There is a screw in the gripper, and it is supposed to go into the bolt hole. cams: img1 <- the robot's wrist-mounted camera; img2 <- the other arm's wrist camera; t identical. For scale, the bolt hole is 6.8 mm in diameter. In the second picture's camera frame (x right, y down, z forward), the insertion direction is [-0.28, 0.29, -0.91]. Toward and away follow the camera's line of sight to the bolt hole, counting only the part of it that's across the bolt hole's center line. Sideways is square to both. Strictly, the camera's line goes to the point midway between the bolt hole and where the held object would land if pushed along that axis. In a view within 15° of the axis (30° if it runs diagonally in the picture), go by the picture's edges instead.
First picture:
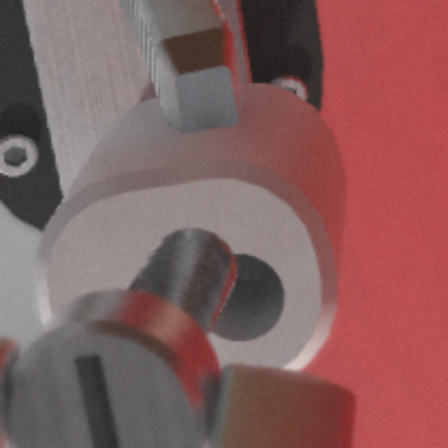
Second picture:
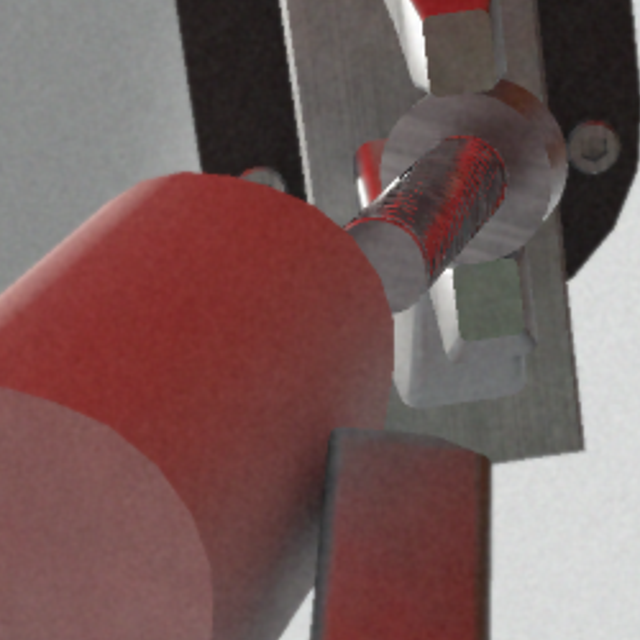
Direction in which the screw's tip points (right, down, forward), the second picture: [-0.26, 0.20, -0.94]
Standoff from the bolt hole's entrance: 10.6 mm
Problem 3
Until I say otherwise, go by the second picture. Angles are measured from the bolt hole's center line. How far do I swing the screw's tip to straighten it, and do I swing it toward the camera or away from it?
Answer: 4.8°, away from the camera
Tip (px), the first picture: (194, 268)
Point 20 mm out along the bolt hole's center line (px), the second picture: (333, 169)
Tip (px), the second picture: (377, 267)
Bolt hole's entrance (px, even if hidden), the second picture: (216, 294)
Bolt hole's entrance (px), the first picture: (238, 297)
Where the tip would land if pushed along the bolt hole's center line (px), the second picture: (319, 341)
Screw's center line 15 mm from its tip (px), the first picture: (146, 348)
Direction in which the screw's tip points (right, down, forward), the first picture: [0.11, -0.23, 0.97]
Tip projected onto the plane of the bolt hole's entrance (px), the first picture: (209, 223)
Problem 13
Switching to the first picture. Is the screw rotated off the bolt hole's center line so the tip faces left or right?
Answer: Right
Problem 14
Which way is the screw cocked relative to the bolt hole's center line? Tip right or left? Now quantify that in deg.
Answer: 4.8° right
